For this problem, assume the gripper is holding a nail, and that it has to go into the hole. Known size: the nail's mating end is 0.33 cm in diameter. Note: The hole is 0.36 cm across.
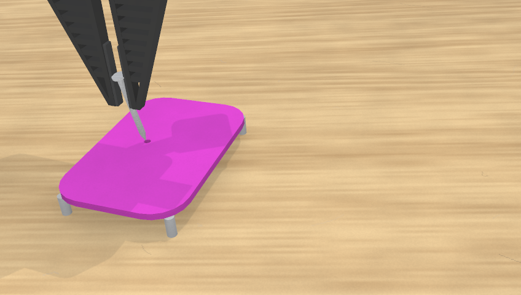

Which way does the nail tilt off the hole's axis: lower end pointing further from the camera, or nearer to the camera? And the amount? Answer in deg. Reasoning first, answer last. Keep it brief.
If it were straight, the nail would be seen about 59° from end-on
It's seen about 55° from end-on
Its back end leans 59 - 55 = 4° nearer to the camera, so its lower end points further from the camera
Answer: 4 degrees further

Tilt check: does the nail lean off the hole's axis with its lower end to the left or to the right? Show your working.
Lower end at [145, 140]
30 mm back along its center line: [126, 95]
If it were straight, that would be at [135, 90]
The difference has a component of 9.7 px to the left
At about 2.0 px/mm, that's 9.7 / 2.0 = 4.8 mm
Its back end leans asin(4.8 / 30) = 9° that way, so its lower end points to the right
Answer: right

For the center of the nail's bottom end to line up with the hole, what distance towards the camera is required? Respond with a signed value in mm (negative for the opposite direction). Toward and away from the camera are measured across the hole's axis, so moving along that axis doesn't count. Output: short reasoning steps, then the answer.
Lower end at [145, 140], hole at [147, 141]
Gap along the axis ≈ 1.3 mm
Pushed straight in, it lands at [145, 142]
Its miss has a component of 0.9 px nearer to the camera
Scale that way ≈ 0.96 px/mm
Offset = 0.9 / 0.96 = 0.9 mm
Answer: -0.9

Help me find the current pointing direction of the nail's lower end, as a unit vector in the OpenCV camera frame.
[0.19, 0.75, 0.63]

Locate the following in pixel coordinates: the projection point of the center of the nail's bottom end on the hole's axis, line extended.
[146, 138]
